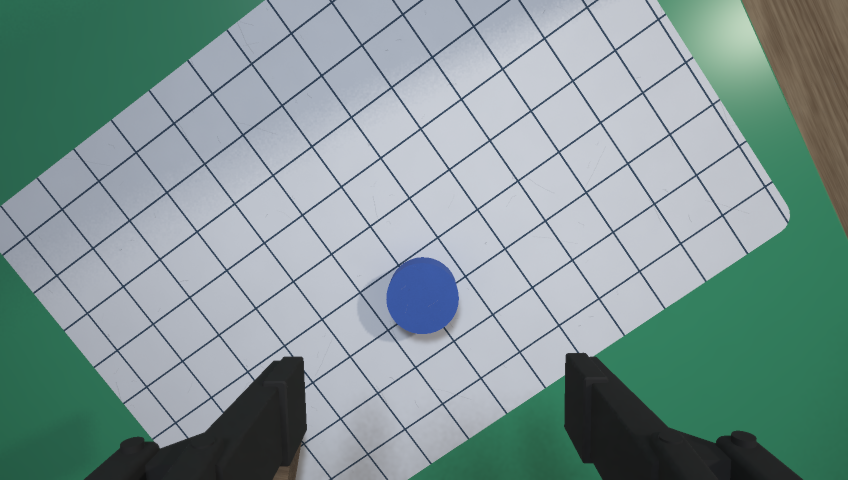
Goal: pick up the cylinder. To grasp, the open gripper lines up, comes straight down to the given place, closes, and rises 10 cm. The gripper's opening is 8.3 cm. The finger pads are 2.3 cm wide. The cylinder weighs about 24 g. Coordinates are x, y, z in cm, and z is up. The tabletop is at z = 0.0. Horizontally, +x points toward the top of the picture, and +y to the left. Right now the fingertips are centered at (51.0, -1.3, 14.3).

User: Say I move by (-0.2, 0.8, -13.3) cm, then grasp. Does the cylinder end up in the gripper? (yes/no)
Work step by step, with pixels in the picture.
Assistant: Open fingertips: (347, 300) and (492, 298)
Their height above the table: 1.1 cm
Way in: clear.
The fingers overlap it by 1.0 cm from their tips.
Width at the pads: 3.9 cm
Once gripped, the pads press on it head-on.
Weight: about 24 g
Center of mass: (422, 294), 0.3 cm horizontally from the middle of where it's gripped
The pads can hold that.
Answer: yes

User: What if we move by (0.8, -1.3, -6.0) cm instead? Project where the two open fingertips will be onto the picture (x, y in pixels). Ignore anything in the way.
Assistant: (368, 319) and (560, 317)

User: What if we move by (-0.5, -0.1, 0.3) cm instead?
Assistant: (306, 413) and (569, 410)

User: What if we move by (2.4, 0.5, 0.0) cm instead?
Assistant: (288, 320) and (552, 317)

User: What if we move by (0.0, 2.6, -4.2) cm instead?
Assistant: (265, 350) and (472, 347)

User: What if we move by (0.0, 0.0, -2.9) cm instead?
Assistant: (323, 362) and (544, 359)

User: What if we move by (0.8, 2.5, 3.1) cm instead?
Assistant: (183, 414) and (500, 411)

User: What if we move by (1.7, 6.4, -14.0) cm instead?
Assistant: (251, 266) and (393, 264)
